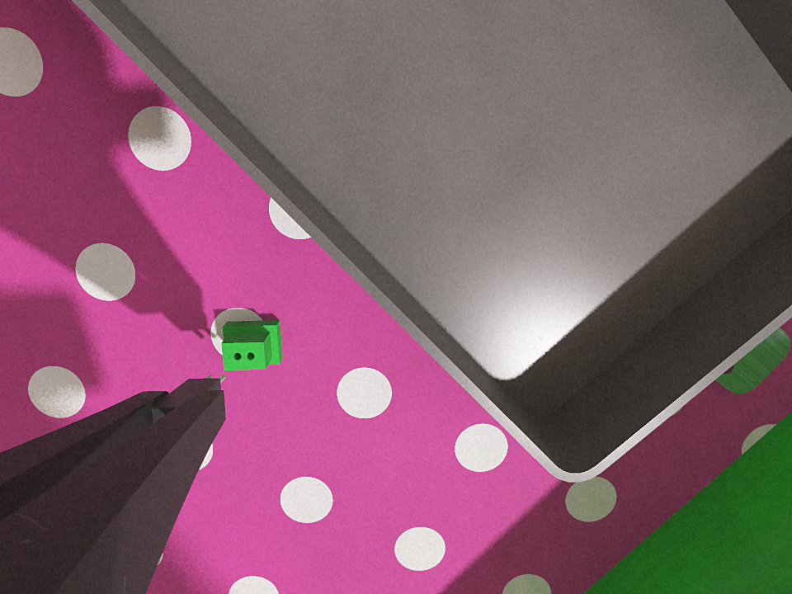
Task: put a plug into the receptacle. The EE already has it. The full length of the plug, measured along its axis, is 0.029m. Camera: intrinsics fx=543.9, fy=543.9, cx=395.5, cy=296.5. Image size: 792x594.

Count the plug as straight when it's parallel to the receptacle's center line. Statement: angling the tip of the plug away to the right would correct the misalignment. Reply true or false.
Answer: false

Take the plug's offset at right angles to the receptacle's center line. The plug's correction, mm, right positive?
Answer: 7.1 mm

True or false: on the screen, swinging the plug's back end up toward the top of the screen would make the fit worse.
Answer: True

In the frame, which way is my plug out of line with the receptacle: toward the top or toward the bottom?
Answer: bottom

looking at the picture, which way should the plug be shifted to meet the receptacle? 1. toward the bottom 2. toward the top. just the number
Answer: 2
